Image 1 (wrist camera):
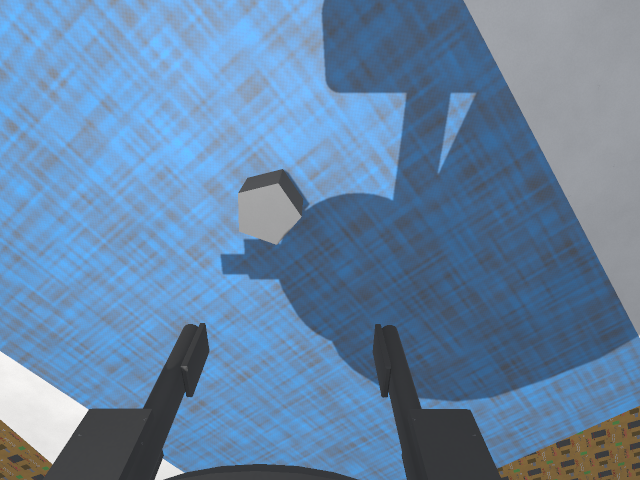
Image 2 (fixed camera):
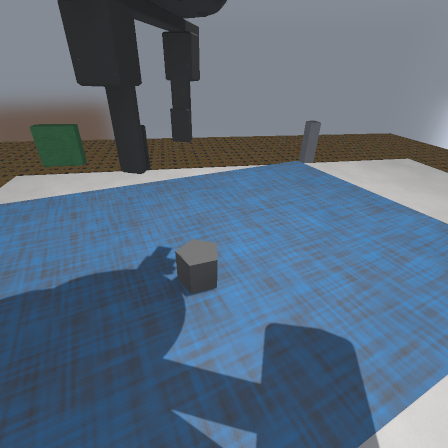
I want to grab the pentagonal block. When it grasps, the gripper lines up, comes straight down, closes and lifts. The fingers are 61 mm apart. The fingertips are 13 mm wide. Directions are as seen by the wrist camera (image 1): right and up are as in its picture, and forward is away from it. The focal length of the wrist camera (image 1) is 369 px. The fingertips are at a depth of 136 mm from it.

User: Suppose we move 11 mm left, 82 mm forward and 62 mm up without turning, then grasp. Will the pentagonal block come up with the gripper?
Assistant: Yes.

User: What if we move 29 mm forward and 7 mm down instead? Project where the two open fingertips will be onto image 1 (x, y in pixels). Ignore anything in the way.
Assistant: (227, 335) and (364, 336)

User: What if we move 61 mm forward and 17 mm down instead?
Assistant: (242, 339) and (357, 339)

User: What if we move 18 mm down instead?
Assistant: (207, 386) and (373, 387)

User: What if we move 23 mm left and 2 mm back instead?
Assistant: (142, 338) and (310, 338)

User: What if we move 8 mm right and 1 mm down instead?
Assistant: (229, 340) and (394, 341)

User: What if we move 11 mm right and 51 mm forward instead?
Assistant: (261, 310) and (381, 311)

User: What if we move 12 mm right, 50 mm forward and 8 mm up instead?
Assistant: (262, 294) and (383, 295)
